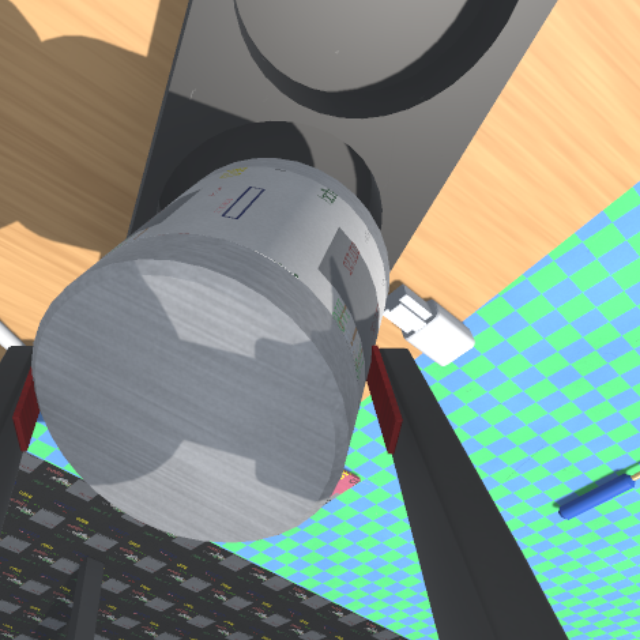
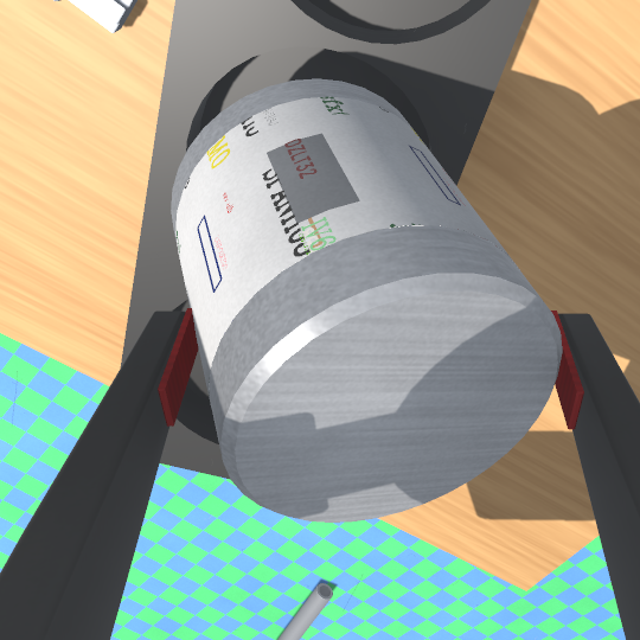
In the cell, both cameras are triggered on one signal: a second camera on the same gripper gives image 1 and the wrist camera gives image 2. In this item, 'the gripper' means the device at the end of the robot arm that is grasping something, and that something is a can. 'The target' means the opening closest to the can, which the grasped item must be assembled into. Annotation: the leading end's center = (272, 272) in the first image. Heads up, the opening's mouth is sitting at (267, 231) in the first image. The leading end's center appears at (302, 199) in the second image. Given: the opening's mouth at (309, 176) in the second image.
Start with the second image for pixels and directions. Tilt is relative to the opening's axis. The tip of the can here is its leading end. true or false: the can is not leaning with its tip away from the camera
true

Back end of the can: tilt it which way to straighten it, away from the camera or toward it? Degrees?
Toward the camera, 6°

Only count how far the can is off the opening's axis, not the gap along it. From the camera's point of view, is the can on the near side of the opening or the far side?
The near side.

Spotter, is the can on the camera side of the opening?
Yes

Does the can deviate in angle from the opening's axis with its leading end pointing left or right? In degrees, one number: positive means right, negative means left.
-21

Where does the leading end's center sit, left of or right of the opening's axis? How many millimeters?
0.5 mm left

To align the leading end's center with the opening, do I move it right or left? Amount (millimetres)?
0.5 mm right
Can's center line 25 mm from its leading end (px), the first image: (247, 310)
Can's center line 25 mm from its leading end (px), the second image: (329, 259)
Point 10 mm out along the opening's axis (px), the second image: (306, 190)
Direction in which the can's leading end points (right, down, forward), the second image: [-0.31, -0.66, 0.69]
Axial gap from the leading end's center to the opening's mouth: 19.6 mm
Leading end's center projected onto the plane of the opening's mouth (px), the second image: (308, 172)
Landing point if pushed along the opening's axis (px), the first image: (268, 234)
